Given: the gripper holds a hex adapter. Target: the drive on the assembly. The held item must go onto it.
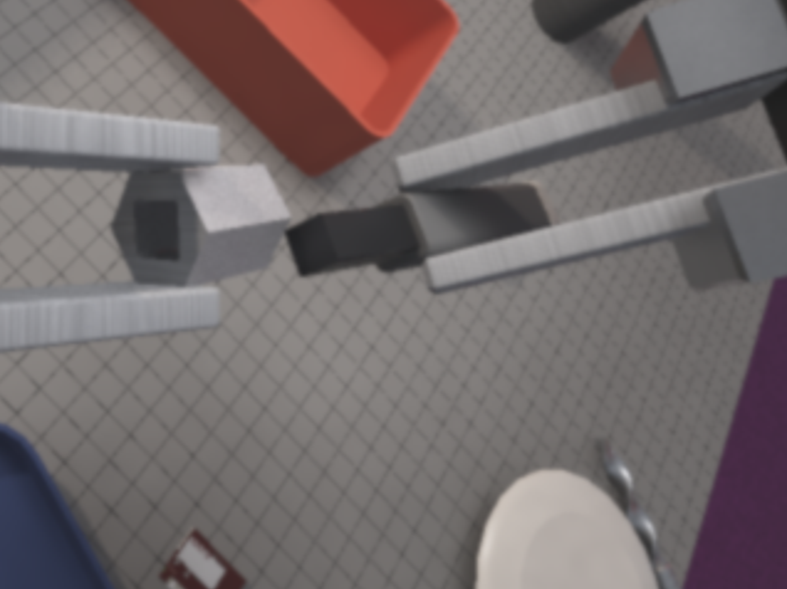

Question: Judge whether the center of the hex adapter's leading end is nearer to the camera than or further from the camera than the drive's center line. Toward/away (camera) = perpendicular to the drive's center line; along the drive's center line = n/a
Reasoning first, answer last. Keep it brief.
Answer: Leading end at (242, 216), drive at (310, 245)
Gap along the axis ≈ 5.2 mm
Pushed straight on, it lands at (260, 214)
Its miss has a component of 45.3 px further from the camera
Scale that way ≈ 4.16 px/mm
Offset = 45.3 / 4.16 = 10.9 mm
=> further

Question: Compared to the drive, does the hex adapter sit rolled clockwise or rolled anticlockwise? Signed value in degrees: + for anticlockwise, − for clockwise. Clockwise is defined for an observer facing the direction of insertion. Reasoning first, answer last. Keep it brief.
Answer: Across its leading end, its midline runs from (240, 165) to (244, 265)
Matched to the drive, that would run from (224, 170) to (260, 263)
So it's rolled about 24° clockwise
=> -24

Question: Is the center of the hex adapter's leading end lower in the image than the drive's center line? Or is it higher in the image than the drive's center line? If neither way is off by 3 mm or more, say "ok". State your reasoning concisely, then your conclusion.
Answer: Leading end at (242, 216), drive at (310, 245)
Gap along the axis ≈ 5.2 mm
Pushed straight on, it lands at (260, 214)
Its miss has a component of 37.1 px toward the top of the picture
Scale that way ≈ 5.36 px/mm
Offset = 37.1 / 5.36 = 6.9 mm
=> higher

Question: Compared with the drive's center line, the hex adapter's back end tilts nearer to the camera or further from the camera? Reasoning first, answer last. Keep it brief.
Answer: If it were straight, the hex adapter would be seen about 43° from end-on
It's seen about 36° from end-on
Its back end leans 43 - 36 = 7° nearer to the camera, so its leading end points further from the camera
=> nearer

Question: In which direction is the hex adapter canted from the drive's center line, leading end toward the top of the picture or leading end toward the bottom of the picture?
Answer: up

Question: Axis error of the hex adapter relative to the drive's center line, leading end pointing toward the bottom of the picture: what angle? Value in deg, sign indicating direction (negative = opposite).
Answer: -2
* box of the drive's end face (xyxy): [283, 211, 339, 278]
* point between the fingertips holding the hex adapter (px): (180, 226)
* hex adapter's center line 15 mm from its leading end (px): (191, 224)
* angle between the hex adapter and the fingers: 10°
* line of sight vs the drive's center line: 39°
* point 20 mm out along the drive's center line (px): (233, 256)
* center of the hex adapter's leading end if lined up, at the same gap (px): (291, 248)
